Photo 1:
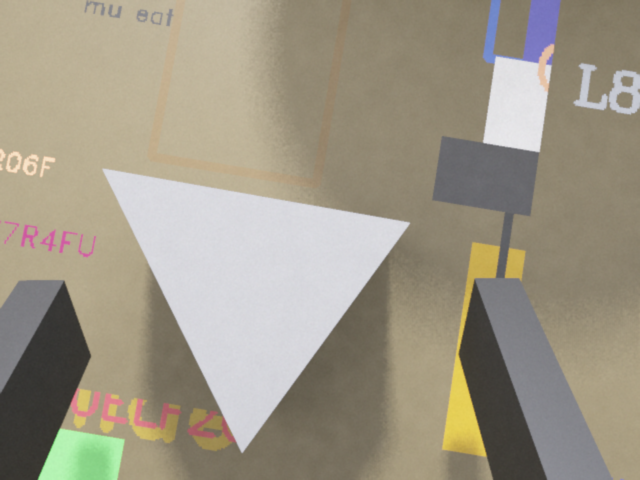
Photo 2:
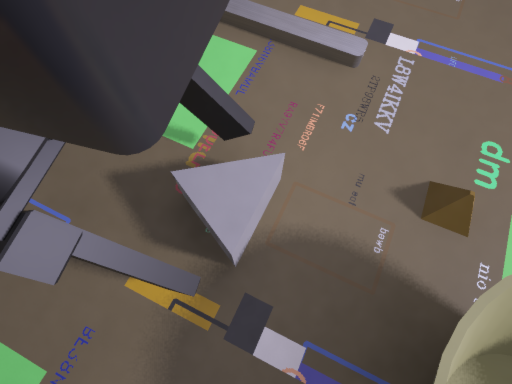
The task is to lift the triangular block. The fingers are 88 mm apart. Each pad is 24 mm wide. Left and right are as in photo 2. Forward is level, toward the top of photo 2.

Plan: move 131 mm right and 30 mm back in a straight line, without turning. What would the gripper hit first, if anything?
The bowl
